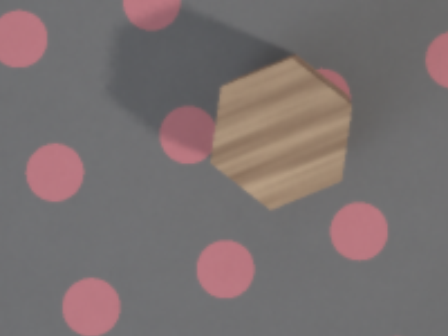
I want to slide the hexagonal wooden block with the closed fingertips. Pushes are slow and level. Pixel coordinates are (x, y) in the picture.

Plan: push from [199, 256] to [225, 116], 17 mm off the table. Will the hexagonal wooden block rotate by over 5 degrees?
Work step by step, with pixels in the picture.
In the picture, it goes mostly up.
The center of mass is at [284, 126].
The push's line passes left of the center of mass.
Pushing up, left of the center of mass, turns it clockwise.
Answer: Yes
